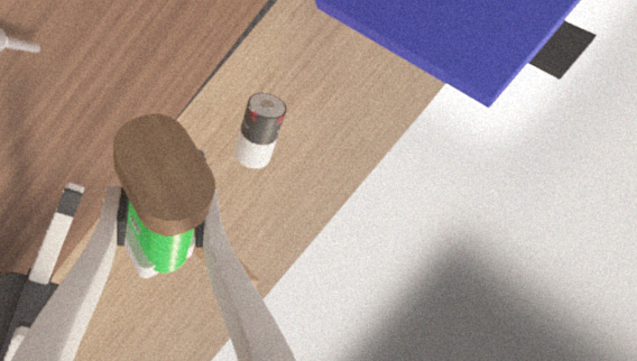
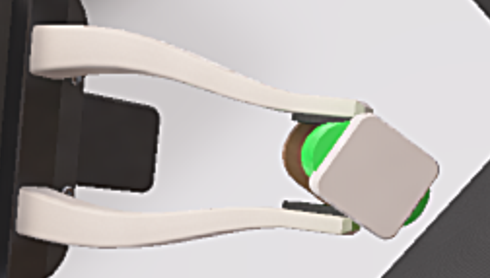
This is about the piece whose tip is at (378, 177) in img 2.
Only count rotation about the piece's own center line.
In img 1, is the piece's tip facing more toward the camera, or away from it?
Away
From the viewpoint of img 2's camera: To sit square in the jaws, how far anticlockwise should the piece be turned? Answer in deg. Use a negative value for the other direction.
29
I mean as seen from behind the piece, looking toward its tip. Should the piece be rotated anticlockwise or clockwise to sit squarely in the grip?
Clockwise
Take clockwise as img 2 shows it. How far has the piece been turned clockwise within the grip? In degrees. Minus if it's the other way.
29
